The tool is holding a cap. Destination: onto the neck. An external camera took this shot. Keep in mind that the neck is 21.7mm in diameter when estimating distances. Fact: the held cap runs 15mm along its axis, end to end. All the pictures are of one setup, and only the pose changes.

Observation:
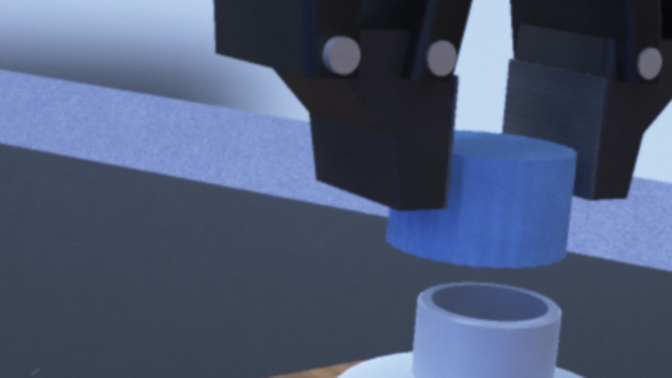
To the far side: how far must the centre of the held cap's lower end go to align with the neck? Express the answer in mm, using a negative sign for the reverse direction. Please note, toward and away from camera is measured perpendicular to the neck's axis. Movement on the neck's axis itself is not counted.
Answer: -3
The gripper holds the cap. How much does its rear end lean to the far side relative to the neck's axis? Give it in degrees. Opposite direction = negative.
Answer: 2
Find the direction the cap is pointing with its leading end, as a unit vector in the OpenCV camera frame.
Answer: [-0.09, 0.96, 0.25]
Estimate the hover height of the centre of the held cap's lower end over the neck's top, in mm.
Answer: 8

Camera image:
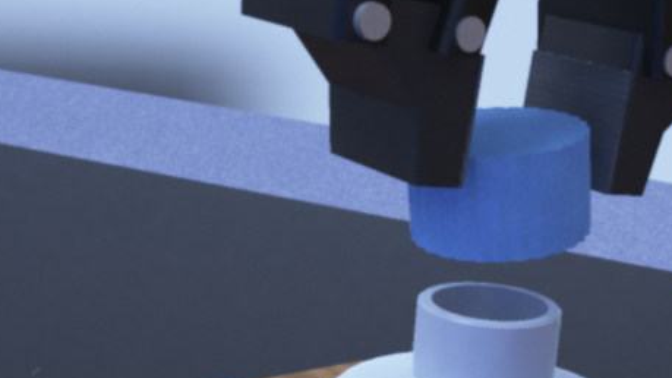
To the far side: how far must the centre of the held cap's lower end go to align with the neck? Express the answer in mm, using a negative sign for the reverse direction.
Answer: -4
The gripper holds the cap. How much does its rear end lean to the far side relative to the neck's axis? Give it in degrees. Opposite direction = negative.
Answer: -6
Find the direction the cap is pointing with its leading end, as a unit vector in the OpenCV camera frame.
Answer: [0.04, 0.92, 0.38]
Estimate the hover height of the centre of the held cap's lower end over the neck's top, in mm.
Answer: 10

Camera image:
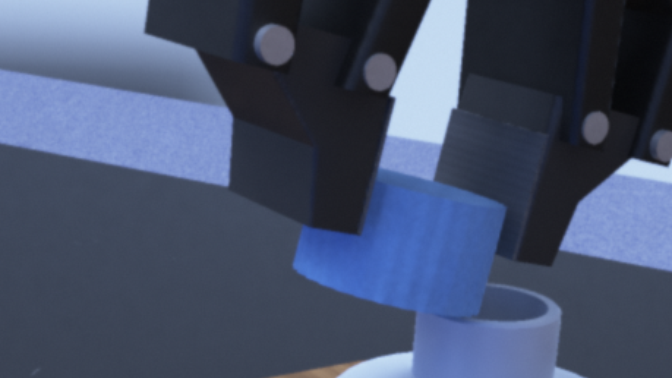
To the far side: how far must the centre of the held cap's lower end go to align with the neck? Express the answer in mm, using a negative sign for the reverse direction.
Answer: 11
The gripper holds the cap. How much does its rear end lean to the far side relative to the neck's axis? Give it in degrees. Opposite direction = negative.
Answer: 8
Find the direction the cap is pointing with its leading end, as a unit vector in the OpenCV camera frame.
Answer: [-0.25, 0.96, 0.14]
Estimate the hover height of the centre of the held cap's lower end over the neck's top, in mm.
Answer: 4

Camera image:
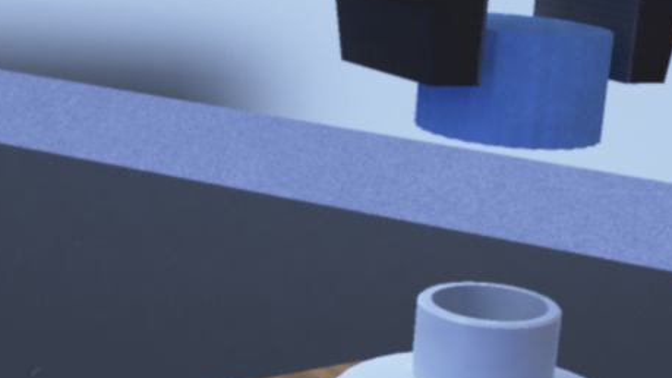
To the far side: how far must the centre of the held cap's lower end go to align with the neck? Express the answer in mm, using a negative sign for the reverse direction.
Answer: 0
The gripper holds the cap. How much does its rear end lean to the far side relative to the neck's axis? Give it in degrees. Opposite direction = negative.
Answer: 0
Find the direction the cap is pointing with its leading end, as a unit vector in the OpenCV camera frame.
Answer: [-0.09, 0.95, 0.28]
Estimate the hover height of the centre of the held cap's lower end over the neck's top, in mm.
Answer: 26

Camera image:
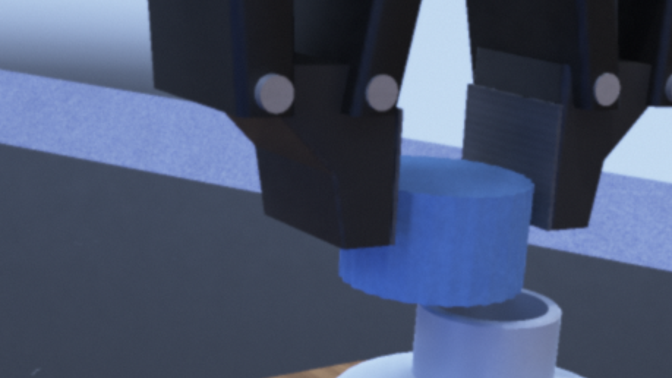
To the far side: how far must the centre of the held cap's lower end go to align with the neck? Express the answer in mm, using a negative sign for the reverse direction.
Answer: 4
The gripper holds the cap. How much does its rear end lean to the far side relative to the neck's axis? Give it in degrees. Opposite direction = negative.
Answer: 0
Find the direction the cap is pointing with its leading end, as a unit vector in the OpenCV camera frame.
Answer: [-0.09, 0.95, 0.28]
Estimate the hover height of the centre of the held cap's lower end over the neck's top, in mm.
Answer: 4

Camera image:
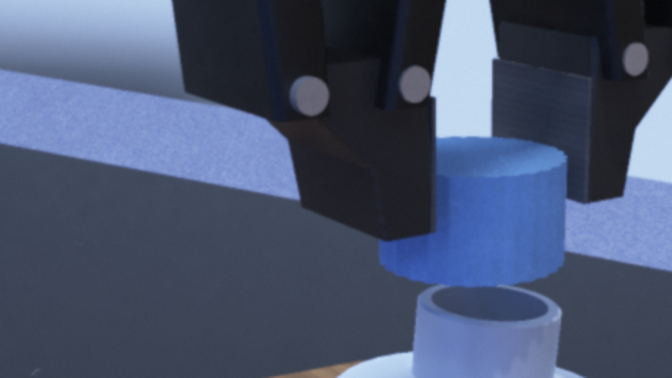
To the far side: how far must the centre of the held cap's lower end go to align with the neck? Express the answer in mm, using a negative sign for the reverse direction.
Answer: 3
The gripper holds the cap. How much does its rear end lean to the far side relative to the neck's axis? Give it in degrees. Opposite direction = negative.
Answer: -2
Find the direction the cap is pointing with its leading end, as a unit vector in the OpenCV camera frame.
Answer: [-0.01, 0.95, 0.31]
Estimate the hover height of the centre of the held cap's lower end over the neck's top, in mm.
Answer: 7

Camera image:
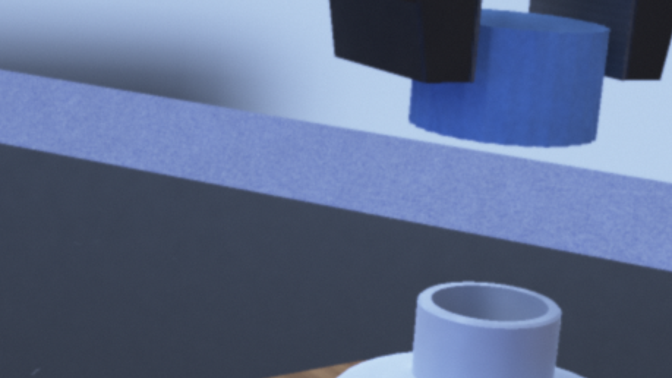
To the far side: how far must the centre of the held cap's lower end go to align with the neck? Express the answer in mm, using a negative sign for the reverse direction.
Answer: 2
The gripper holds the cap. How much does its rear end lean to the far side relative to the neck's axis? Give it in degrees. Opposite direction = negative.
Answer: 0
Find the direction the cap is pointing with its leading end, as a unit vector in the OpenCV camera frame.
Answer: [-0.09, 0.95, 0.28]
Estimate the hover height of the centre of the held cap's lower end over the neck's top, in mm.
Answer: 27

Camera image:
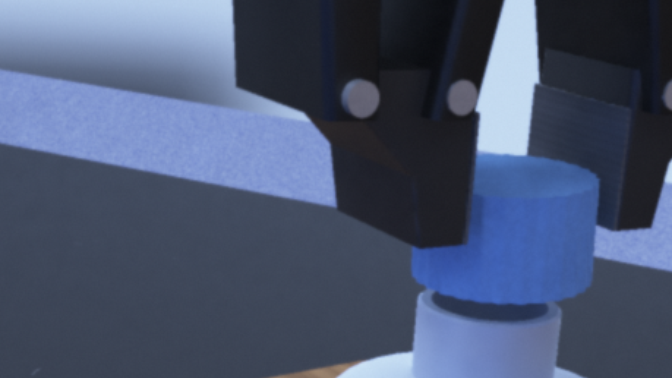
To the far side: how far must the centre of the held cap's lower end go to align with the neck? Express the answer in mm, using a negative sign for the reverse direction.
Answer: -1
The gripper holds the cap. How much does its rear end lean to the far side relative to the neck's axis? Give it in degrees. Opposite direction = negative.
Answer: -2
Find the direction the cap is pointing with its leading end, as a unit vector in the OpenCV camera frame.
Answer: [-0.04, 0.95, 0.32]
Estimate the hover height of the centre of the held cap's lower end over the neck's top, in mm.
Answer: 4
